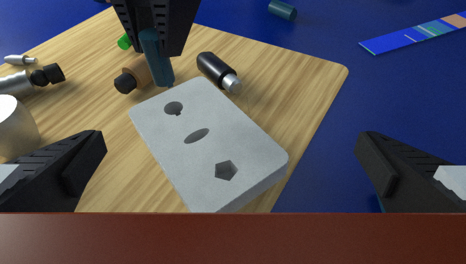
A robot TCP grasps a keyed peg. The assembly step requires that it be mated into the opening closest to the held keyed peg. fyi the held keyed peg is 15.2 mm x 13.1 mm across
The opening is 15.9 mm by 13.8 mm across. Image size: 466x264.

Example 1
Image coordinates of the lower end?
(164, 80)
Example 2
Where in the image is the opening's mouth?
(173, 107)
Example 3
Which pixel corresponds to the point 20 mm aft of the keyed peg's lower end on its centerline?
(156, 52)
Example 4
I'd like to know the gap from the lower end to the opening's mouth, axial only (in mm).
29 mm
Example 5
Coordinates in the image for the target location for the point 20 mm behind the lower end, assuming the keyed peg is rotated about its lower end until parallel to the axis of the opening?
(156, 52)
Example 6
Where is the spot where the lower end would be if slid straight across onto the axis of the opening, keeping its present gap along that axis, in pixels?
(163, 75)
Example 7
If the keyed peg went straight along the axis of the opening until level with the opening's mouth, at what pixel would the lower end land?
(174, 113)
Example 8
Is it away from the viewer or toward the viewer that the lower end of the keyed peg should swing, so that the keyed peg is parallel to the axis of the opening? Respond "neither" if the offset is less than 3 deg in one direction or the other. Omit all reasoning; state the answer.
neither
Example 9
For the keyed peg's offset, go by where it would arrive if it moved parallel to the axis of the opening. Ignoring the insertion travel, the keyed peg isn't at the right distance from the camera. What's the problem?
It's too close to the camera.
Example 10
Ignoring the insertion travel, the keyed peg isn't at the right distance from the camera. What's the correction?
Move it farther from the camera.
